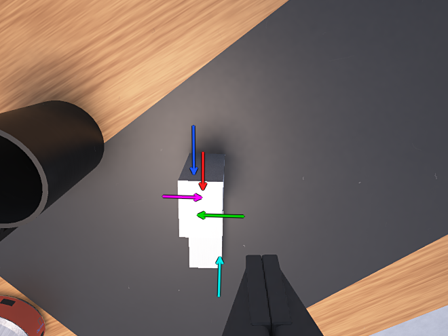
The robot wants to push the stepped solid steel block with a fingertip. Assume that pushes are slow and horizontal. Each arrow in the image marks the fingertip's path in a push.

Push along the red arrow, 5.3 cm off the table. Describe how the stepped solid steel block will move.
It slides along with almost no turn.
